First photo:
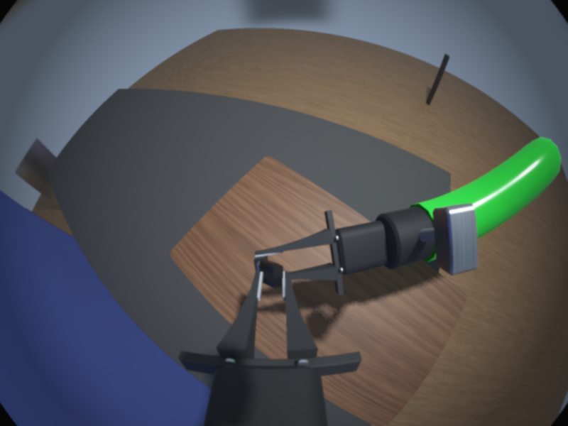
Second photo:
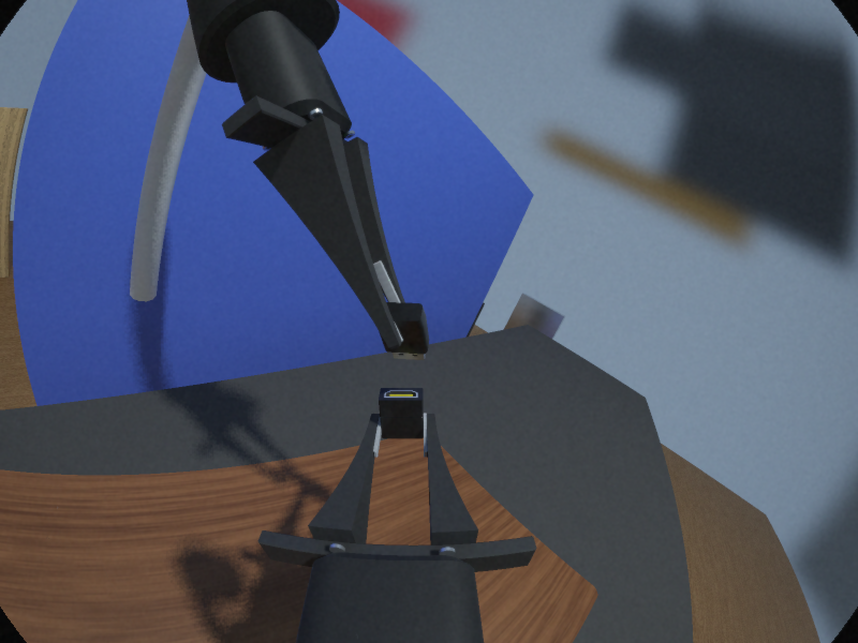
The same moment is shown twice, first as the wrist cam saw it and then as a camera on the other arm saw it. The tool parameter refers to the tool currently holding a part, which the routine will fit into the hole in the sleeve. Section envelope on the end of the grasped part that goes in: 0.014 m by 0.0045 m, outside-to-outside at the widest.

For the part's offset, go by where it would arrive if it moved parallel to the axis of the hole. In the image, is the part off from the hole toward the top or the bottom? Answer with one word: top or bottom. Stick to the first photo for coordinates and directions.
top

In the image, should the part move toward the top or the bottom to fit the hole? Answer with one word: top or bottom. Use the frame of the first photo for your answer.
bottom

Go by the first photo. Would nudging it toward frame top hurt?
Yes

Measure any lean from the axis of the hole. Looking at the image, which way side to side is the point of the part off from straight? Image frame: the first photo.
Left

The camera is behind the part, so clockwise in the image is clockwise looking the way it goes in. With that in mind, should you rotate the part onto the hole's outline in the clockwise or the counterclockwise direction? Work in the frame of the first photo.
Rotate it in the counterclockwise direction.

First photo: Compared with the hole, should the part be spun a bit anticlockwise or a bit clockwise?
anticlockwise
